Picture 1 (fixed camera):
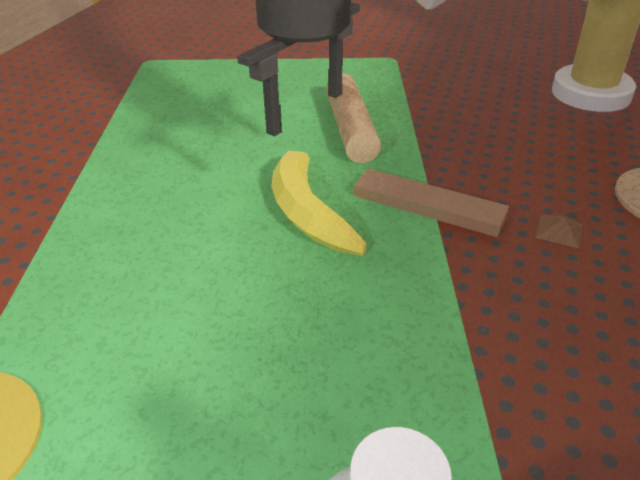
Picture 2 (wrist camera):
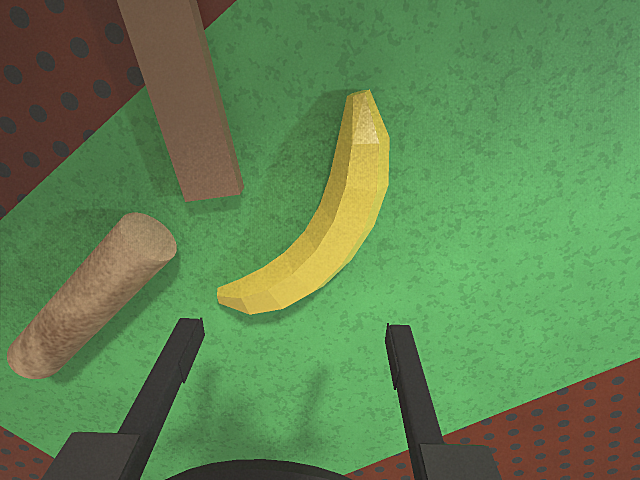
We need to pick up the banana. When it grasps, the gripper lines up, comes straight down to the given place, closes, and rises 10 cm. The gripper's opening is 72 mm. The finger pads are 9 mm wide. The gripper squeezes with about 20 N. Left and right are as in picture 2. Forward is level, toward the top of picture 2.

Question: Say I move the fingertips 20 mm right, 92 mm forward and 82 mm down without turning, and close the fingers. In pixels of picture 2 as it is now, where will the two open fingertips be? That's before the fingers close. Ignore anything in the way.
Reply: (267, 60) and (419, 64)

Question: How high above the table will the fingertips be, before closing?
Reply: 11 mm

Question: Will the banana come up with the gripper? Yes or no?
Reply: No

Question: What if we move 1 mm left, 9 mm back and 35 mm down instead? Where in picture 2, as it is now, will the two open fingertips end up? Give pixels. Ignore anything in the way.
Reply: (225, 292) and (372, 297)

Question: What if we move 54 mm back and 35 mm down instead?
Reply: (237, 359) and (368, 363)
